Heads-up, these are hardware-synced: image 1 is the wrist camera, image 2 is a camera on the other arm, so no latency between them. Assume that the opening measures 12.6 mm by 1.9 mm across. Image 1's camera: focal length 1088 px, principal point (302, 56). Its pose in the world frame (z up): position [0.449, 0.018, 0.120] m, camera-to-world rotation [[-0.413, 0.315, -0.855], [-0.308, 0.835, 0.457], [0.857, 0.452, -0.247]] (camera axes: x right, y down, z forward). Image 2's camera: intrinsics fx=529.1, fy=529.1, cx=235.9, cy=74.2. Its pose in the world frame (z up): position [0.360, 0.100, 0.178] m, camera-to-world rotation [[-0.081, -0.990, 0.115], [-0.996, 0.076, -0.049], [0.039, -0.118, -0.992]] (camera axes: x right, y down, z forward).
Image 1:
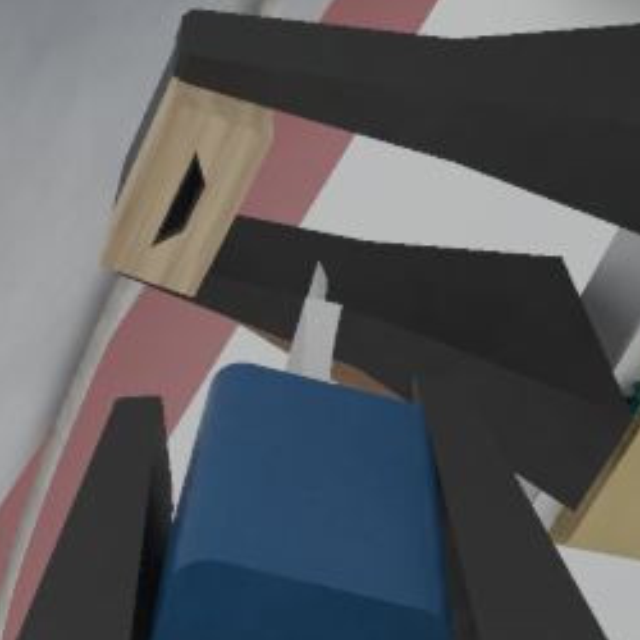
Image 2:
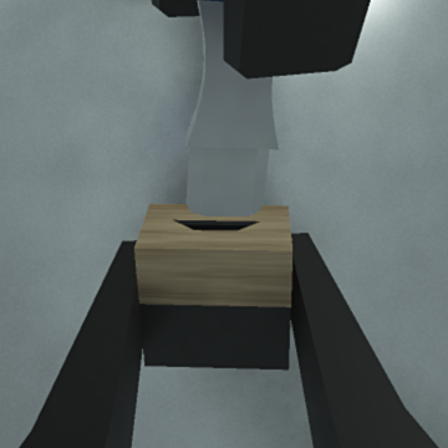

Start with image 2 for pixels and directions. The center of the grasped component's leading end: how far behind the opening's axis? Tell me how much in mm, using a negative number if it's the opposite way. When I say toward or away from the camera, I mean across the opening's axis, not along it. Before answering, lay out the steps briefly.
Image 2: leading end at (225, 214), opening at (216, 225)
Image 1: leading end at (313, 296), opening at (183, 204)
Let g be the gap along the axis, d the offset away from image 2's camera, and s the offset to the right in image 2
s ≈ 1.4 mm
In image 2 it looks 1.4 mm out along the axis: 0.82 g + 0.57 d - 0.01 s = 1.4
In image 1 it looks 16.3 mm across the axis (right is positive): -0.98 d + 0.18 s = 16.3
Solving: g = 13.1 mm, d = -16.4 mm
Answer: -16.4
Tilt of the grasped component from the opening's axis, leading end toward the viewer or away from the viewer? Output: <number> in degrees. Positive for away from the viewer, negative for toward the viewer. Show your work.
If it were straight, the grasped component would be seen about 56° from end-on
It's seen about 62° from end-on
Its tail end leans 62 - 56 = 6° away from the viewer, so its leading end points toward the viewer
Answer: -6
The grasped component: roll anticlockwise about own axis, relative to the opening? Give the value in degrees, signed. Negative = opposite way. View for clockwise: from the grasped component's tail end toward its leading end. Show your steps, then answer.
Across its leading end, its midline runs from (192, 213) to (256, 214)
Matched to the opening, that would run from (192, 211) to (257, 217)
So it's rolled about 10° anticlockwise
Answer: +10
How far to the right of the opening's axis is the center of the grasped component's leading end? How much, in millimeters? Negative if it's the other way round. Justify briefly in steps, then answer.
Leading end at (225, 214), opening at (216, 225)
Gap along the axis ≈ 13.2 mm
Pushed straight in, it lands at (226, 291)
Its miss has a component of 8.8 px to the right
Scale that way ≈ 6.2 px/mm
Offset = 8.8 / 6.2 = 1.4 mm
Answer: +1.4
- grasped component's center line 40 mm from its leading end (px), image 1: (294, 557)
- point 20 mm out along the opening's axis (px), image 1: (169, 307)
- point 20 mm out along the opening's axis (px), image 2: (213, 121)
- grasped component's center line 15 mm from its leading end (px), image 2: (234, 111)
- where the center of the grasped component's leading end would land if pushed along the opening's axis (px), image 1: (310, 230)
